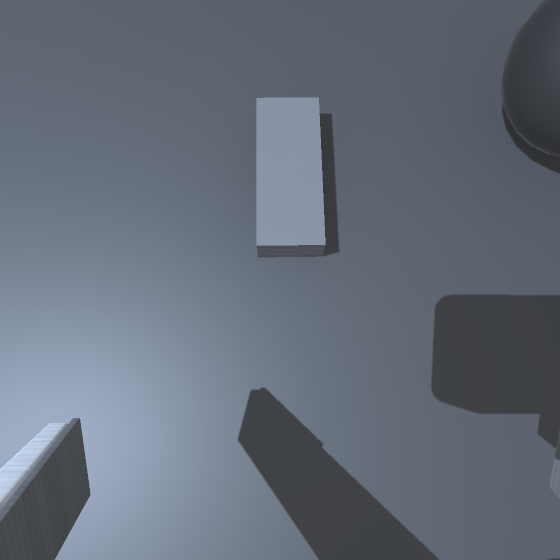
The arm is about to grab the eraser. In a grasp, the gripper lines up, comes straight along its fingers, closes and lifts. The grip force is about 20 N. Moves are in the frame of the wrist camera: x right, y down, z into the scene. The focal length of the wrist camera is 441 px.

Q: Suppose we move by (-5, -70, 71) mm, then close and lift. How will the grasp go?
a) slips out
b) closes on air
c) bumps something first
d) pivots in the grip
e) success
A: e
